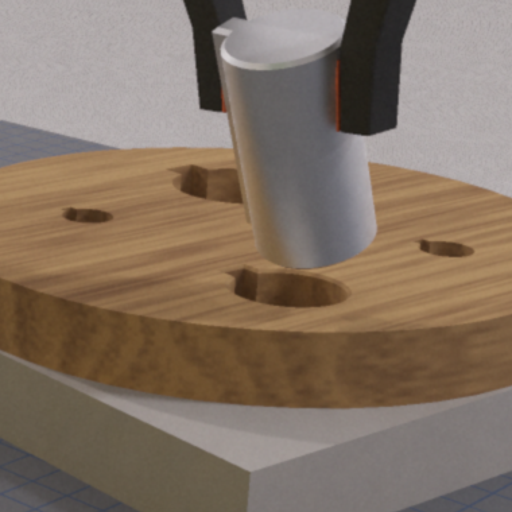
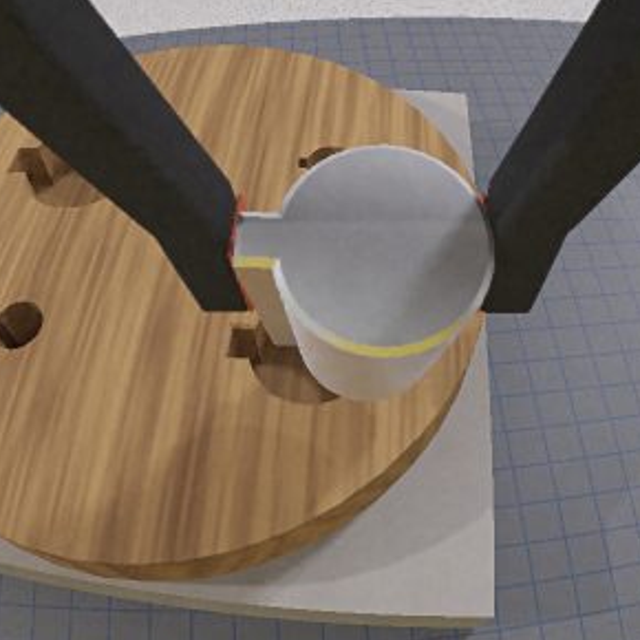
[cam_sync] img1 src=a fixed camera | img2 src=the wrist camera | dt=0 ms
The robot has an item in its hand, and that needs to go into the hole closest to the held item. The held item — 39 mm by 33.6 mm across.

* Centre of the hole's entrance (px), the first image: [287, 287]
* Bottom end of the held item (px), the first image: [316, 238]
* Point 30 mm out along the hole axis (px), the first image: [296, 189]
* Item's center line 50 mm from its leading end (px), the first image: [291, 82]
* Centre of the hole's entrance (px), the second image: [310, 345]
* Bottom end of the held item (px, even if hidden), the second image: [367, 332]
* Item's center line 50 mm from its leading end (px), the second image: [379, 270]
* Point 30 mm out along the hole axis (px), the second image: [305, 280]
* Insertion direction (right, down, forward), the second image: [-0.01, 0.57, 0.82]
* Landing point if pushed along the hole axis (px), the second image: [365, 372]
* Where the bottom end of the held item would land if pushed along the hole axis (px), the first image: [309, 306]
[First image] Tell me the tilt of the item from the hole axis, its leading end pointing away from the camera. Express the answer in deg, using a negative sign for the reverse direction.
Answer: 16
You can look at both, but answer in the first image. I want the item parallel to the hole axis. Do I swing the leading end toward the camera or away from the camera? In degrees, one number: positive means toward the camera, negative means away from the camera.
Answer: 16
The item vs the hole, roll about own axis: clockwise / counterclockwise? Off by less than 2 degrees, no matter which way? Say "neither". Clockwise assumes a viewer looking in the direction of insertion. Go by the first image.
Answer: neither
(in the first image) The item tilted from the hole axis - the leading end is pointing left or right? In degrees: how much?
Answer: Right, 12 degrees
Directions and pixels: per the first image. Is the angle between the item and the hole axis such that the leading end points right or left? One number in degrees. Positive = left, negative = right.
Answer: -12
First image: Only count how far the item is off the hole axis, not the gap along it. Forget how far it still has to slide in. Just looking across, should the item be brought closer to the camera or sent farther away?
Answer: farther away
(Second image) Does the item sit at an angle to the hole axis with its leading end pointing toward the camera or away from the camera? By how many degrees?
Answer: Away, 20 degrees
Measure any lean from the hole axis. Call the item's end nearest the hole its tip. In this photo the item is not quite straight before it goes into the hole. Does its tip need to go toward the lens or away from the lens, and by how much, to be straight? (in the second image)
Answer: Toward the lens, 20°
